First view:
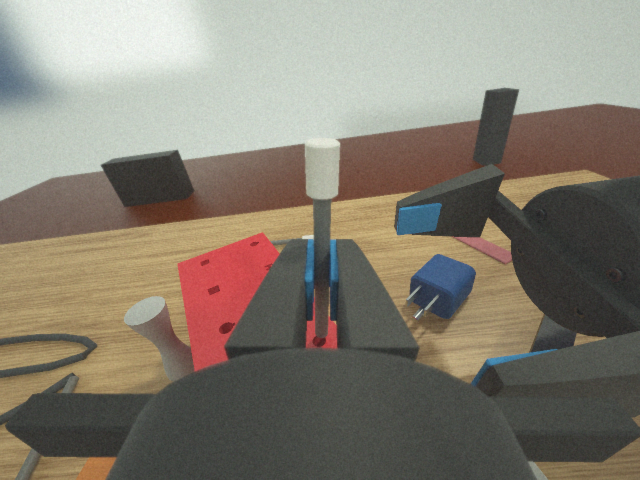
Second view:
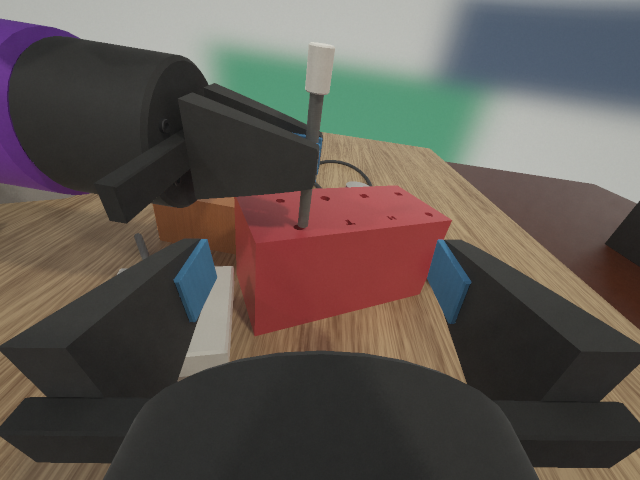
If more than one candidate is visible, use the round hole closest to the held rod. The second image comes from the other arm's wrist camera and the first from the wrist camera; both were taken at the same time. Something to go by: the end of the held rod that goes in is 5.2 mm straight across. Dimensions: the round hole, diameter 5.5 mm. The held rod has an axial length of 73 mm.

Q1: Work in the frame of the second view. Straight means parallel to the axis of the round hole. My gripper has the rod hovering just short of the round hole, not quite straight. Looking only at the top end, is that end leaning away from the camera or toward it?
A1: Toward the camera.

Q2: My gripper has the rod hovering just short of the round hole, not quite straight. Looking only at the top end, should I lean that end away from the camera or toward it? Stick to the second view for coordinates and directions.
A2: Away from the camera.

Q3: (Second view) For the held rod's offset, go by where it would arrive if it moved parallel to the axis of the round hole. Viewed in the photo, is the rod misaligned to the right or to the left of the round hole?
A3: Right

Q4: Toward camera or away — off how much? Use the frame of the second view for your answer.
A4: 1.4 mm toward the camera.

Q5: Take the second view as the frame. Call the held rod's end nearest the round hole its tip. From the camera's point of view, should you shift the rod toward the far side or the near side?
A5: The far side
